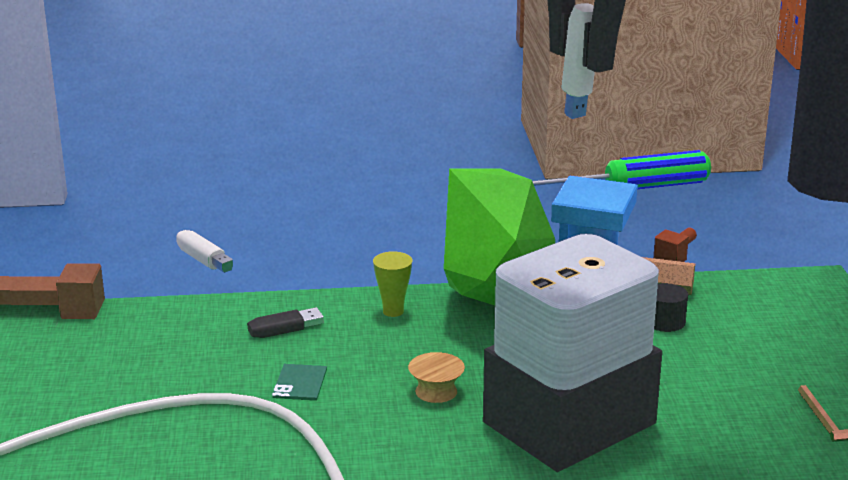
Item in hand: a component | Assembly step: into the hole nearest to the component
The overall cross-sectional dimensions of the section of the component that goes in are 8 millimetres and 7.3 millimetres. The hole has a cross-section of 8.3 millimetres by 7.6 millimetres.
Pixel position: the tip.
x=573, y=114
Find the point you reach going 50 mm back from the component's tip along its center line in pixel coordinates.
x=585, y=11
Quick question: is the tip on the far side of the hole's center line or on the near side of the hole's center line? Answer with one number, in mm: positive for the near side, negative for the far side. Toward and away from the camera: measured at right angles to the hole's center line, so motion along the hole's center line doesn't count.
2
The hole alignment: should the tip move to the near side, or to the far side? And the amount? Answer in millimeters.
far side, 2 mm
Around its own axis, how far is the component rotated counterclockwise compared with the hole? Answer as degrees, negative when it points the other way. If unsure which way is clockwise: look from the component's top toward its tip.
-5.6
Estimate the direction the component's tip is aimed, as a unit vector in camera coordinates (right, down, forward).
[-0.05, 0.86, 0.51]
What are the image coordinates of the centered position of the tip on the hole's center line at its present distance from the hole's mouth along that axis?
x=575, y=113
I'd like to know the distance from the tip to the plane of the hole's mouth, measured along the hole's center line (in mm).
83 mm
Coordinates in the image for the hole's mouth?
x=567, y=272
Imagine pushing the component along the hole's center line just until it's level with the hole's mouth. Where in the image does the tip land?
x=566, y=274
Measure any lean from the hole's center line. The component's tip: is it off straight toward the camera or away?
Away, by 3.7°.
